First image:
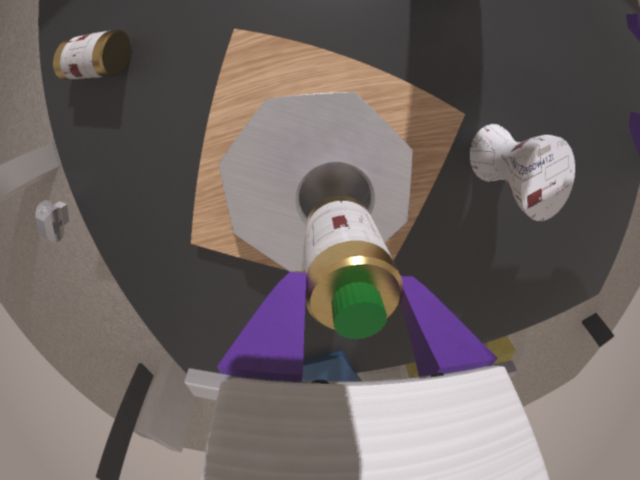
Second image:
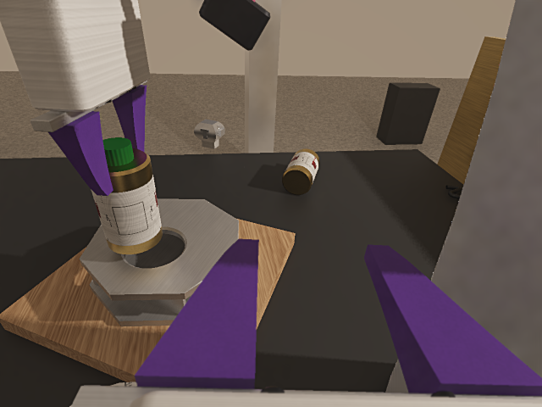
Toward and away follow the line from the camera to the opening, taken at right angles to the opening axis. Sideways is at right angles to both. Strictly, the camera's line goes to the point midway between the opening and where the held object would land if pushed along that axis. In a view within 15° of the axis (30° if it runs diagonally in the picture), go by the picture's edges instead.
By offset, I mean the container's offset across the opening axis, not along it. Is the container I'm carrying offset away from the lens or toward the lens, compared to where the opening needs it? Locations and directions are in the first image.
It's offset away from the lens.

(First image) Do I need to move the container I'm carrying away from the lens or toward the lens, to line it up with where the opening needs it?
I need to move it toward the lens.
